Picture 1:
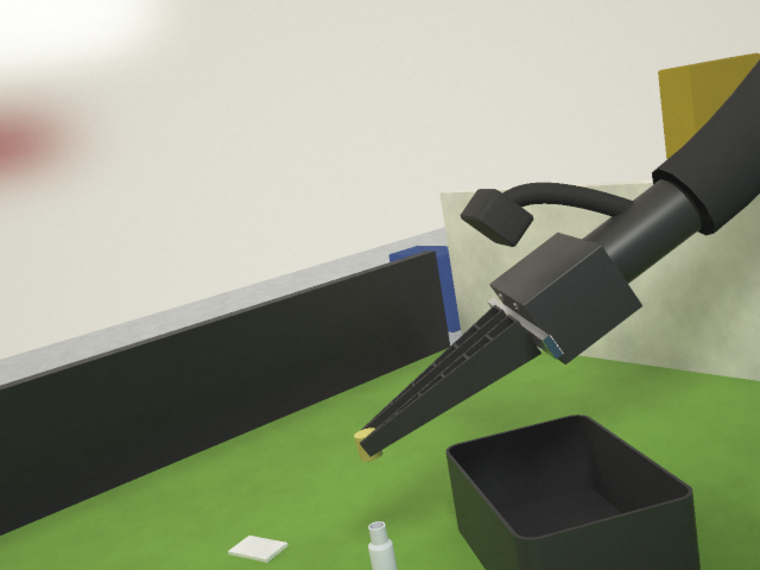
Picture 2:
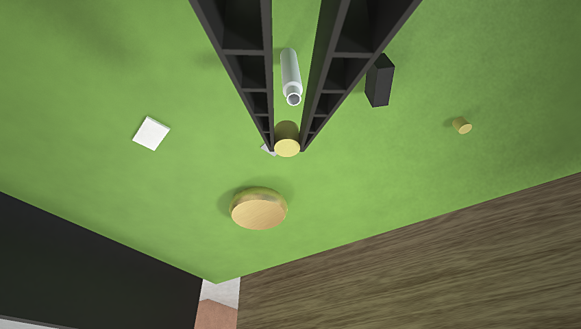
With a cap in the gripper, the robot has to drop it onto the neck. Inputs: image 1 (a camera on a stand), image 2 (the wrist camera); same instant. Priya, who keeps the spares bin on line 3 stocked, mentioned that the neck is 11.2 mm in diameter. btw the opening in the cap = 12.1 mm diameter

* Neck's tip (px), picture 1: [376, 525]
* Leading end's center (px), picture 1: [371, 456]
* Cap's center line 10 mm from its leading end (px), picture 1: [367, 442]
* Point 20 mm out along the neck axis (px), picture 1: [371, 497]
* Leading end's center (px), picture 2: [286, 129]
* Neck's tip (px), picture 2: [293, 99]
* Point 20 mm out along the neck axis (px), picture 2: [295, 114]
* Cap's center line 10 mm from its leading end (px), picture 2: [286, 140]
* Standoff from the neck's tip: 4.4 cm
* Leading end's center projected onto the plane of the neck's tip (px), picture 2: [283, 93]
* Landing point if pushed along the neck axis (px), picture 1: [383, 518]

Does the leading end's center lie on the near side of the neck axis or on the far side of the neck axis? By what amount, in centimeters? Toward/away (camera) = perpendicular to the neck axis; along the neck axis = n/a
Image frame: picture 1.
Far side, 0.8 cm

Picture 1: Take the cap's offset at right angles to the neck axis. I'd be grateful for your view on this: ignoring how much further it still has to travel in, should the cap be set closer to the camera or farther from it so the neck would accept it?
closer

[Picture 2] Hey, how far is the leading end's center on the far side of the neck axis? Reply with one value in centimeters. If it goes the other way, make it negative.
-0.6
